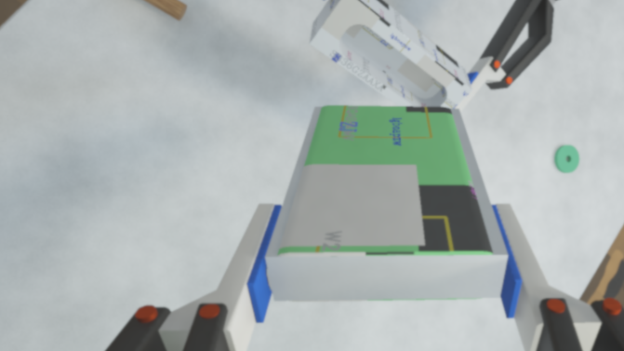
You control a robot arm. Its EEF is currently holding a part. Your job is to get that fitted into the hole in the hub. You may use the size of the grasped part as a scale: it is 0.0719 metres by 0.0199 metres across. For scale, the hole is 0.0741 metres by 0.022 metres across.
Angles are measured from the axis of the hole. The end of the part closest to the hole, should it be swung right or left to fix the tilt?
It should be swung left.
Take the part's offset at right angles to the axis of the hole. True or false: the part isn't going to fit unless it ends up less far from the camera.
False
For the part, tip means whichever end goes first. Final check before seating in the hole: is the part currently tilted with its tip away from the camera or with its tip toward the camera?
It is tilted with its tip 10° away from the camera.
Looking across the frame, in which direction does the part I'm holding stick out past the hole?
To the left.
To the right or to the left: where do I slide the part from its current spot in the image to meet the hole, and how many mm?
To the right, 8.1 mm
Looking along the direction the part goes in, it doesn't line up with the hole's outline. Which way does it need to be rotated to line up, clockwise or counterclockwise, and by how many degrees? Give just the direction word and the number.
clockwise 38
